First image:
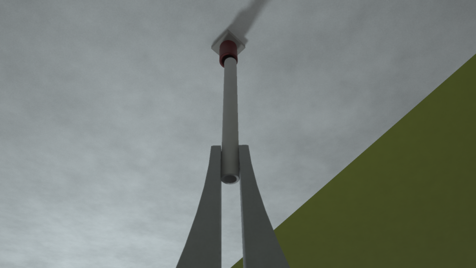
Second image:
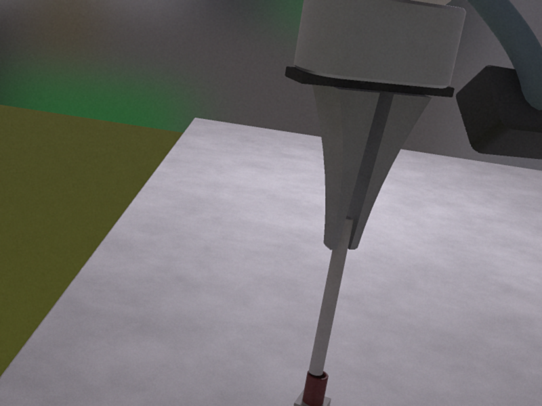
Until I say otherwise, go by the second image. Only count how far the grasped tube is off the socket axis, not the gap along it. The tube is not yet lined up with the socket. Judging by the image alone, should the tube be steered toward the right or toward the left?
Toward the right

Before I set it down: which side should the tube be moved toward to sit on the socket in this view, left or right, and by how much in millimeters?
Right, 1.7 millimeters

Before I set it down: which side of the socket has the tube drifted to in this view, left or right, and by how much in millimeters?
Left, 1.7 millimeters
